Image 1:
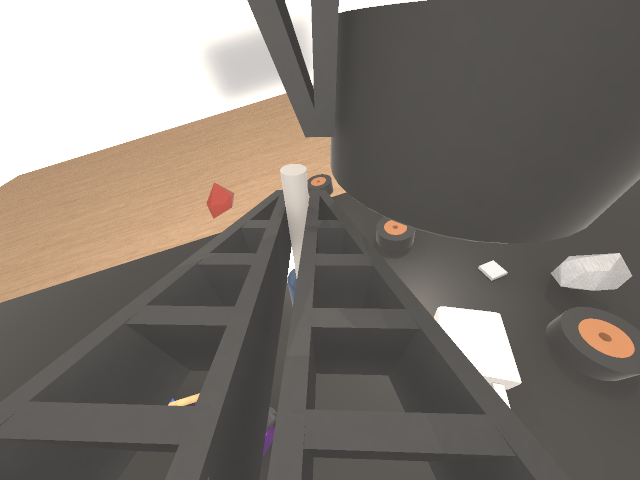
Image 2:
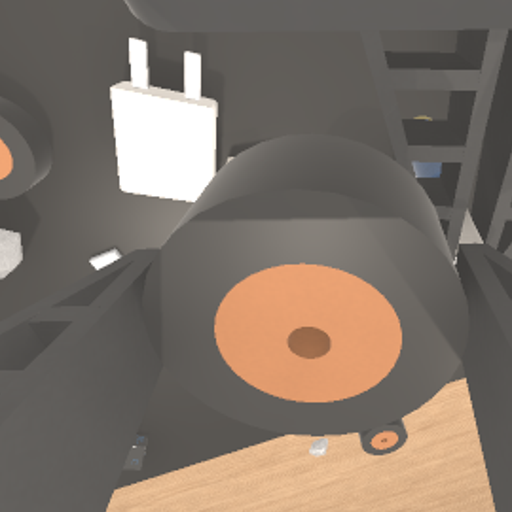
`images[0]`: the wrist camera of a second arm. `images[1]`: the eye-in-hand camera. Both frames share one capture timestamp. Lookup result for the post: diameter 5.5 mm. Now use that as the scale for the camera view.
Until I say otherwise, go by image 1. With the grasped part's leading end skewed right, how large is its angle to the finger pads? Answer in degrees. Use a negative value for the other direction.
0

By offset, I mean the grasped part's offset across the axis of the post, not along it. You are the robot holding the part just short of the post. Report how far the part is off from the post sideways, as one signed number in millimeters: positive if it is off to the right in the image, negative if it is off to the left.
+29 mm

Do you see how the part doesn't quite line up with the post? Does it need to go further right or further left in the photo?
It needs to go further left.
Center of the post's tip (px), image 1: [293, 169]
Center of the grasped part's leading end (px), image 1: [441, 168]
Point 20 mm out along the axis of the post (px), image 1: [279, 37]
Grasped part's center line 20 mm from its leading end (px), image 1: [500, 17]
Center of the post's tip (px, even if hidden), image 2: [480, 274]
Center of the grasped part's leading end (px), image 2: [319, 262]
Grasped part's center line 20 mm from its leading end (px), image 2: [309, 340]
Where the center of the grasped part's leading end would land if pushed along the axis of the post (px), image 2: [320, 258]
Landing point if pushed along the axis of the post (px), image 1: [438, 175]

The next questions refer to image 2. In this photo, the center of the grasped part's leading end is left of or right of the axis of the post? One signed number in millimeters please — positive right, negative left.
-27

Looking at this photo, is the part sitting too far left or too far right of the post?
It's sitting too far left.
